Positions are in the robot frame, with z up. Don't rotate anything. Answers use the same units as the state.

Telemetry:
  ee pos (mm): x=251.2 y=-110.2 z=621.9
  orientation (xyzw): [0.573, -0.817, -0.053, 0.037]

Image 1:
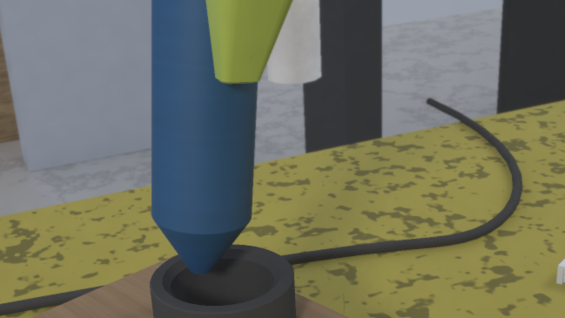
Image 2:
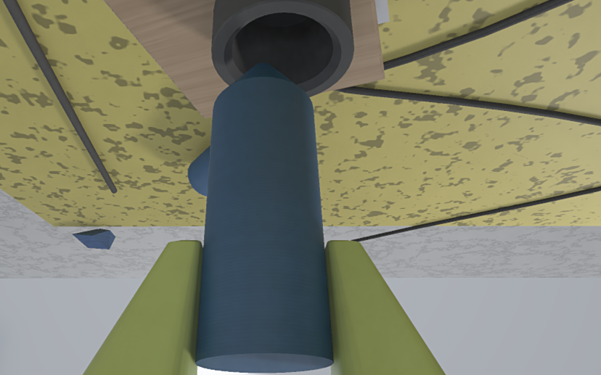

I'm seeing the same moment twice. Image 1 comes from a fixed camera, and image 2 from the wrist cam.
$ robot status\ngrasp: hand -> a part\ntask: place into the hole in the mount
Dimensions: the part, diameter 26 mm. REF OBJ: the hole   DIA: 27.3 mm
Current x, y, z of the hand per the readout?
x=251.2 y=-110.2 z=621.9

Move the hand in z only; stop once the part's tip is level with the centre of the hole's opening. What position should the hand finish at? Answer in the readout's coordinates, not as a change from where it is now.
x=251.2 y=-110.2 z=621.4

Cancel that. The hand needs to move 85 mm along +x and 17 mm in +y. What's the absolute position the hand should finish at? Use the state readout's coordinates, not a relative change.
x=336.2 y=-93.2 z=621.9

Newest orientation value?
[0.573, -0.817, -0.053, 0.037]
